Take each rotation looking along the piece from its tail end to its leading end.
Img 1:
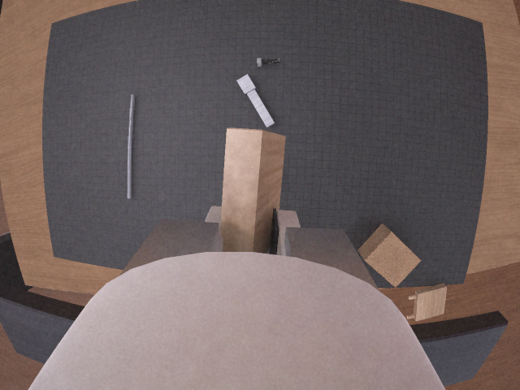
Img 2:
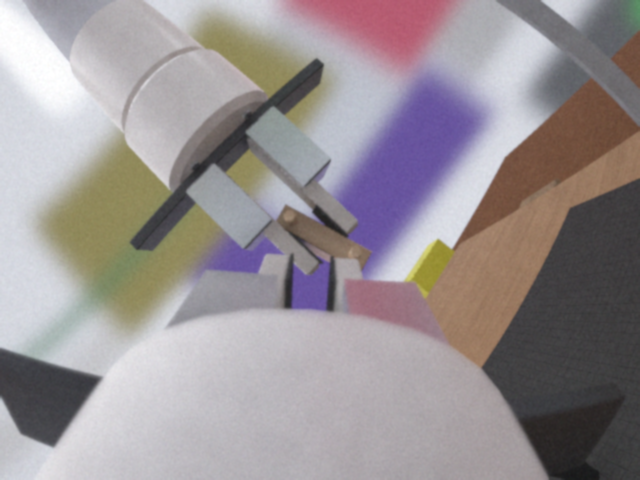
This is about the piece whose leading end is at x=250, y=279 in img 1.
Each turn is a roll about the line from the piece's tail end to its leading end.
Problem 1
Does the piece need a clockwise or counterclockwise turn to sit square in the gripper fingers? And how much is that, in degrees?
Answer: counterclockwise, 13.7°
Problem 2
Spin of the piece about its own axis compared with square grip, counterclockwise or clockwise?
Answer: clockwise
